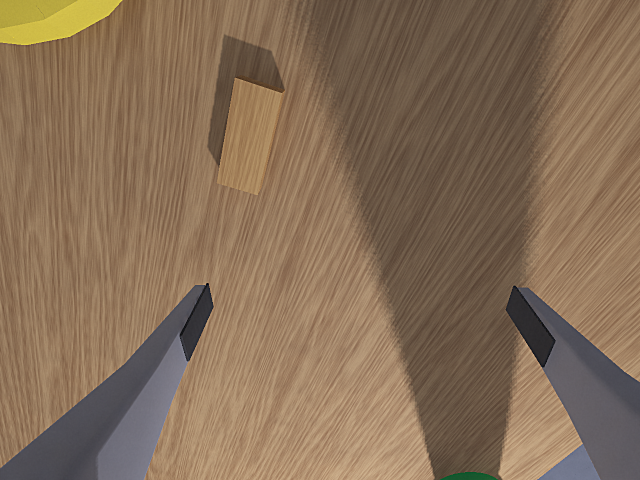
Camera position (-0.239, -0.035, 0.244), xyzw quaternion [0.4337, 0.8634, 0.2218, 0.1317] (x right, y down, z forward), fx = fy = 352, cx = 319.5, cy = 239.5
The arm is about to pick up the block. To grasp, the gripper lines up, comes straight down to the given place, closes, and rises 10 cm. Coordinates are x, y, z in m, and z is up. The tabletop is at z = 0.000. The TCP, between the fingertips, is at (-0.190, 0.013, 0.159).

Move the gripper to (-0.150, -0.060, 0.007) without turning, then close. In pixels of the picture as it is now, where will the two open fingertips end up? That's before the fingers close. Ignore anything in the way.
(157, 137) and (290, 135)

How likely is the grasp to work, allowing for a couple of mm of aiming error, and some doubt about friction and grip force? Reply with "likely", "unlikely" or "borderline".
likely

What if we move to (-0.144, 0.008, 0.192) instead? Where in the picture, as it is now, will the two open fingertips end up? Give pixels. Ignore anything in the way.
(86, 465) and (412, 474)

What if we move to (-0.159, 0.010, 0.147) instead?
(178, 323) and (422, 326)

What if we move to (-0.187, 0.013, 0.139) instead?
(224, 264) and (478, 265)

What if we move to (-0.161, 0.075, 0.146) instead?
(321, 389) and (539, 393)

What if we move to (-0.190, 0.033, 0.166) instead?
(265, 341) and (565, 345)

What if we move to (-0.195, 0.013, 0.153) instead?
(226, 270) and (515, 272)

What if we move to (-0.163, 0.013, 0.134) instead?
(199, 296) and (425, 298)

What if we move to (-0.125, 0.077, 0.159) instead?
(275, 459) and (486, 465)
